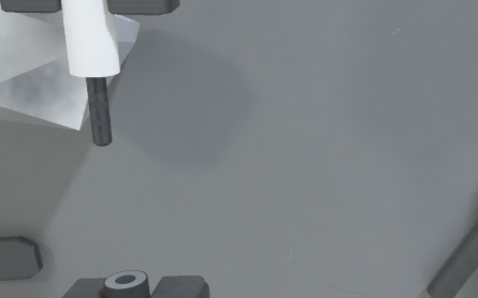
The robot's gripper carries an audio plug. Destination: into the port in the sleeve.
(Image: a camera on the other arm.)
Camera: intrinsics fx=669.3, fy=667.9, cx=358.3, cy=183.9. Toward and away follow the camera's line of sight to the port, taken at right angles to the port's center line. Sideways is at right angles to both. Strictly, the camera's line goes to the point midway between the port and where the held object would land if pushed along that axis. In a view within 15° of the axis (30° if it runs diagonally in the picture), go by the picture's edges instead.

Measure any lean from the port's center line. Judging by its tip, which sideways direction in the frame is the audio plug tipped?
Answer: Left

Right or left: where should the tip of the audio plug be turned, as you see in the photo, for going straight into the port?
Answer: right

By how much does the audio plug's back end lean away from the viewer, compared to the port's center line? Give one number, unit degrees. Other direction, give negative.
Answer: -4.0

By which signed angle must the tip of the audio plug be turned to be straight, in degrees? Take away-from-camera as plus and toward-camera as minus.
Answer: -4.0°

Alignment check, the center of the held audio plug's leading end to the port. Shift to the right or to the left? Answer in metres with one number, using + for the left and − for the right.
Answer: -0.0006

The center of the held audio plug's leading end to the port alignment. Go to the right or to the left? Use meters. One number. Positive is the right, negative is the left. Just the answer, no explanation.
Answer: +0.0006

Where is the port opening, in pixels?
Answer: (125, 279)

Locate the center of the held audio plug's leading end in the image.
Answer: (103, 144)

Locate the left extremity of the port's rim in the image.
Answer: (115, 281)

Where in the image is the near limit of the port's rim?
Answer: (126, 283)

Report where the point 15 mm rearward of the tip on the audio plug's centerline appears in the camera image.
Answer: (94, 66)

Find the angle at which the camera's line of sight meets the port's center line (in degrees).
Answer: 64.6

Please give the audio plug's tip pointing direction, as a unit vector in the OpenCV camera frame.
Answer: [-0.04, 0.93, 0.38]

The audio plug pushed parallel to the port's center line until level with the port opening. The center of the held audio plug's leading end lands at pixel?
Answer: (122, 277)

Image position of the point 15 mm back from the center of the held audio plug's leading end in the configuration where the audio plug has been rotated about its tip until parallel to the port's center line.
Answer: (91, 65)

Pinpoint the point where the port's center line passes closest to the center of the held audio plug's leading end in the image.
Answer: (106, 145)
